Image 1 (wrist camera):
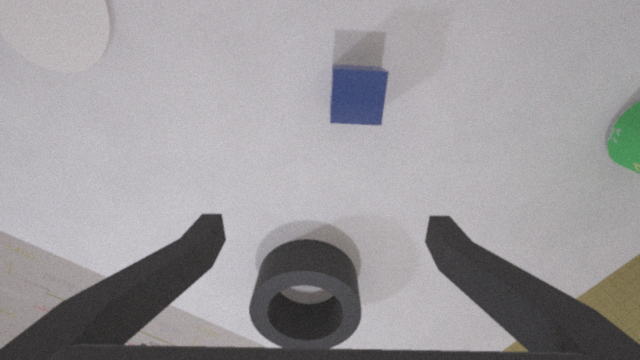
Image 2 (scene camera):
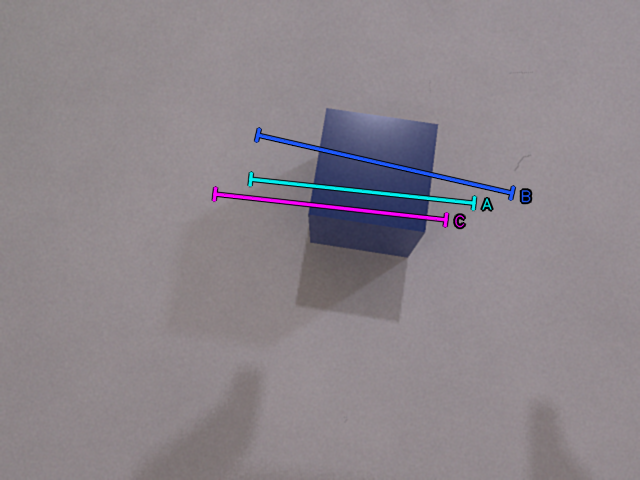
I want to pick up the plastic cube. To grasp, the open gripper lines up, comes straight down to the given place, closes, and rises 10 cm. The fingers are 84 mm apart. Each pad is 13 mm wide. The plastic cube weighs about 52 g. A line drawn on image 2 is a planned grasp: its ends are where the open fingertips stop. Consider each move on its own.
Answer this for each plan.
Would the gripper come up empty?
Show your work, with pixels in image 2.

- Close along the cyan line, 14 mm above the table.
Open fingertips: (250, 179) and (473, 203)
Way in: clear.
The fingers overlap it by 24 mm from their tips.
Width at the pads: 38 mm
Once gripped, the pads press on it head-on.
Weight: about 52 g
Center of mass: (369, 187), 1 mm horizontally from the middle of where it's gripped
The pads can hold that.
Answer: No

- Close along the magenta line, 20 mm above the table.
Open fingertips: (214, 194) and (445, 219)
Way in: clear.
The fingers overlap it by 18 mm from their tips.
Width at the pads: 39 mm
Once gripped, the pads press on it about 5° from head-on.
Weight: about 52 g
Center of mass: (369, 187), 9 mm horizontally from the middle of where it's gripped
The pads can hold that.
Answer: No
